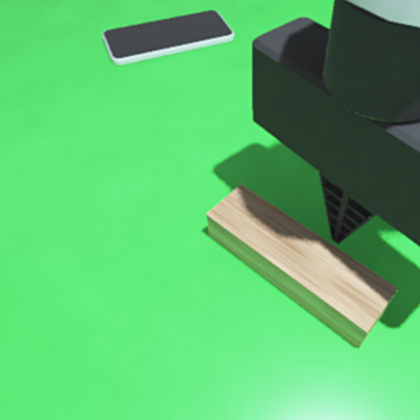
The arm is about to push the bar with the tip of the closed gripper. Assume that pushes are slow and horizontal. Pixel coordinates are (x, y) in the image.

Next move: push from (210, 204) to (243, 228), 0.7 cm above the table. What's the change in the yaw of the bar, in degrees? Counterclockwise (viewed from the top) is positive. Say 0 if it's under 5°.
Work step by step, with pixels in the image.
In the image, it goes mostly right.
The center of mass is at (294, 259). Projected to the push's height, it's at (294, 264).
The push's line passes through the center of mass.
Pushing right, through the center of mass, slides it with almost no turn.
Answer: 0
